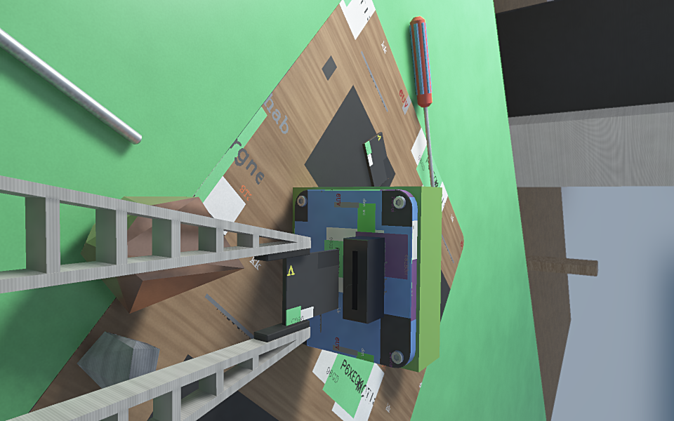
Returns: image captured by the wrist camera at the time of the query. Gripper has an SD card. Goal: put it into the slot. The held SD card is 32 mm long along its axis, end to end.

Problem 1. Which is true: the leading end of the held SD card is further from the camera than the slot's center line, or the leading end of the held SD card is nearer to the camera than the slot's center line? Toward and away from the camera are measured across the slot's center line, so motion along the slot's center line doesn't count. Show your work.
Leading end at (336, 278), slot at (354, 280)
Gap along the axis ≈ 7.2 mm
Pushed straight in, it lands at (346, 276)
Its miss has a component of 6.7 px further from the camera
Scale that way ≈ 1.98 px/mm
Offset = 6.7 / 1.98 = 3.4 mm
Answer: Further
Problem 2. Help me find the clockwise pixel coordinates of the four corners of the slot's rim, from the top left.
(352, 250), (357, 251), (357, 310), (351, 309)
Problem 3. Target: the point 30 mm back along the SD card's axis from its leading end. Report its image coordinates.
(288, 290)
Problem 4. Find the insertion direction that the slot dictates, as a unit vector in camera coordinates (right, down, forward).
[0.59, -0.02, 0.81]
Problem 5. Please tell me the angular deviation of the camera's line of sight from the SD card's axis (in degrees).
36°
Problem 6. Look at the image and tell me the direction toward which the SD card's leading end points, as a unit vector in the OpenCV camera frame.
[0.59, -0.02, 0.81]
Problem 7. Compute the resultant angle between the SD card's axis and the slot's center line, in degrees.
0°
